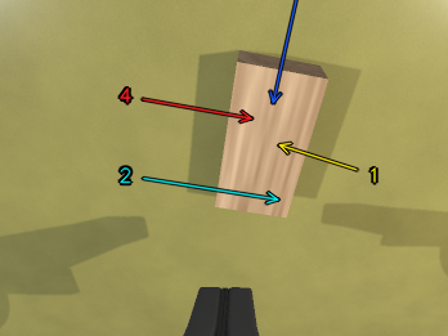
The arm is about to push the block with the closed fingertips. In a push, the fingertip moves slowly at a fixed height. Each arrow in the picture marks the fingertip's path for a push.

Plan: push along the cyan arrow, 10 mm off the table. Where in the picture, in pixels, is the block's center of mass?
[264, 140]

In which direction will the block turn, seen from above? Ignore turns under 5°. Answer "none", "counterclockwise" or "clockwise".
counterclockwise
